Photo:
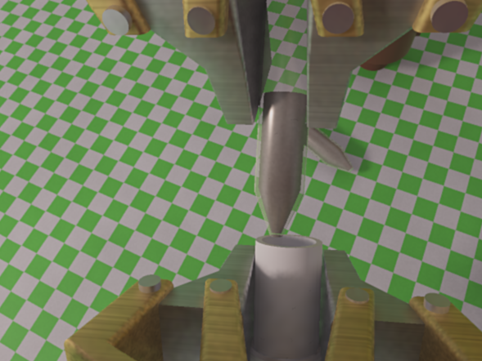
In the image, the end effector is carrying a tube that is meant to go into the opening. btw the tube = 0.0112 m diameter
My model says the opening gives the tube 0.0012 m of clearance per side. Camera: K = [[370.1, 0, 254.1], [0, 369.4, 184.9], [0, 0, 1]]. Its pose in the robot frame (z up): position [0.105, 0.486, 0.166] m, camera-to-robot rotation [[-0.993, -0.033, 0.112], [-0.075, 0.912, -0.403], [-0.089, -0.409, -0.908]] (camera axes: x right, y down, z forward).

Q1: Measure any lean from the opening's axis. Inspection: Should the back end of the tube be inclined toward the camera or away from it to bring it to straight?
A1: The back end should be inclined 2° away from the camera.

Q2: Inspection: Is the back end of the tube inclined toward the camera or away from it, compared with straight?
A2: The back end is inclined 2° toward the camera.

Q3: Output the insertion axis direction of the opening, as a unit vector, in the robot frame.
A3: [0.00, 0.89, -0.45]

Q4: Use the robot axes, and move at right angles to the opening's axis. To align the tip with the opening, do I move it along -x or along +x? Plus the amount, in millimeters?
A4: 2.8 mm -x

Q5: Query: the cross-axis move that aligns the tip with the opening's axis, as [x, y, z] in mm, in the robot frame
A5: [-2.8, -4.1, -8.1]

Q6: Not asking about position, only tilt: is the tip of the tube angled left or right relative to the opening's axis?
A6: left

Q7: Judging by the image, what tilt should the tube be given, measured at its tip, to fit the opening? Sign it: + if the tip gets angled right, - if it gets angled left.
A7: 2°

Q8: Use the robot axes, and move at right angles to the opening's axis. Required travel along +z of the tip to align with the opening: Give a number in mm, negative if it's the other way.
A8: -8.1

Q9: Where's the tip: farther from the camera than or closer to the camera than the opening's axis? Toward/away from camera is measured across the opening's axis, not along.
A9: closer

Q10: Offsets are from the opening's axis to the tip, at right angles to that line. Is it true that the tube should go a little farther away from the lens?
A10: Yes

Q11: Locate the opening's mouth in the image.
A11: (288, 240)

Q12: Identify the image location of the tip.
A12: (276, 235)

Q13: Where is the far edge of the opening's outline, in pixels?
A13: (288, 235)

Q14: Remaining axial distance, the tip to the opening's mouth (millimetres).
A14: 2.8 mm

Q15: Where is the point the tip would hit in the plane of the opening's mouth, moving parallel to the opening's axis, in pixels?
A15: (275, 247)
